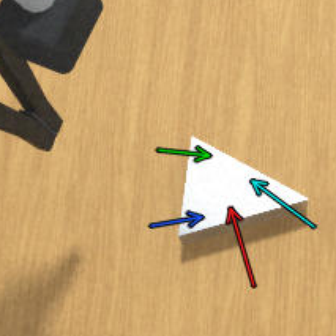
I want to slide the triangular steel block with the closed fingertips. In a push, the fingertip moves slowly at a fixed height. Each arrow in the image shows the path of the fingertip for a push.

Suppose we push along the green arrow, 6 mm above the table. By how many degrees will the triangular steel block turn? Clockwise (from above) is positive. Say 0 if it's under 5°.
17
